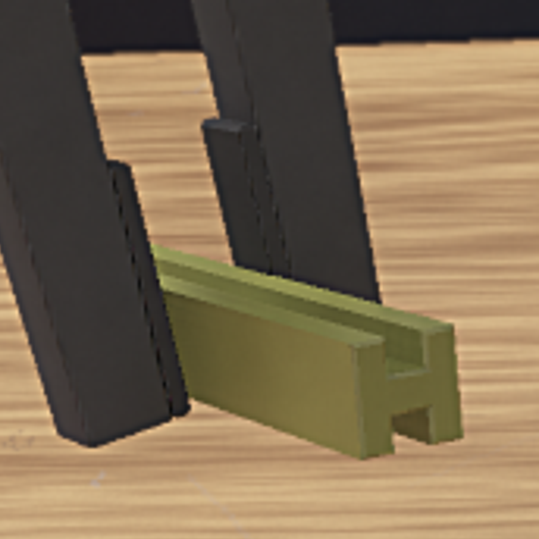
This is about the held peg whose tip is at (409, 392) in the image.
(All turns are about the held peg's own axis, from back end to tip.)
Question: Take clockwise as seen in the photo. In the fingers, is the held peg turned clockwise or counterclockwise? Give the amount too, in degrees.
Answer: 8° clockwise

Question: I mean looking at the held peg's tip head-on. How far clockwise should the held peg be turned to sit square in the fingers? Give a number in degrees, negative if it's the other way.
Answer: -8
